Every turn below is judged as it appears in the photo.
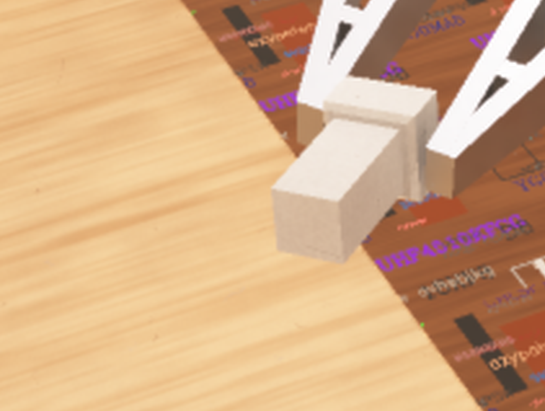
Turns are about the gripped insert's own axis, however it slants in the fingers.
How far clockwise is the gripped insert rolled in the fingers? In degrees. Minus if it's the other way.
-11
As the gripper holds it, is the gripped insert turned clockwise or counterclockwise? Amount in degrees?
Counterclockwise, 11 deg
